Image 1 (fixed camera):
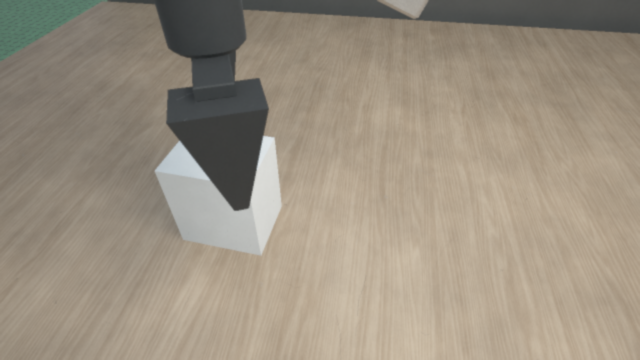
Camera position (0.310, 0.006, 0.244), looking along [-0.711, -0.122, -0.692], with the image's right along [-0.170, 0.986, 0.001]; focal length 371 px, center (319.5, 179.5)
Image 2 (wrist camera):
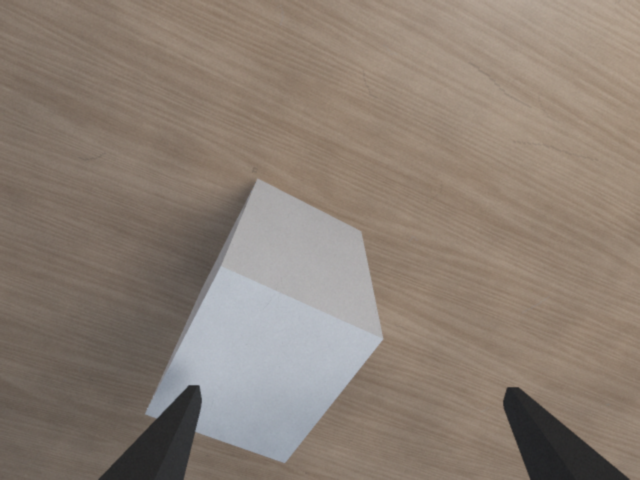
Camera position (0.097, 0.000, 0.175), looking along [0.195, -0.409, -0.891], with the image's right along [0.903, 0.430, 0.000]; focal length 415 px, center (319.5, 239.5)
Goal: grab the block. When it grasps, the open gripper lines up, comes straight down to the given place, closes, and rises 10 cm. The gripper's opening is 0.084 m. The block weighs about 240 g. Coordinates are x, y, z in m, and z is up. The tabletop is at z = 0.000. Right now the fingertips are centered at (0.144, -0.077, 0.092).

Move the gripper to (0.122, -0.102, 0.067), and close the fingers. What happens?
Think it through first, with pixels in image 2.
Open fingertips: (134, 364) and (379, 365)
Their height above the table: 0.067 m
Way in: clear.
The fingers overlap it by 0.008 m from their tips.
Width at the pads: 0.066 m
Once gripped, the pads press on it about 25° from head-on.
Weight: about 240 g
Center of mass: (270, 308), 0.002 m horizontally from the middle of where it's gripped
The pads can hold that.
Answer: It's held firmly, and lifts cleanly.

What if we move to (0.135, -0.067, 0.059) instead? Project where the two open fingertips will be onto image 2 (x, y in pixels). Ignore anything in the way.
(209, 287) and (461, 289)
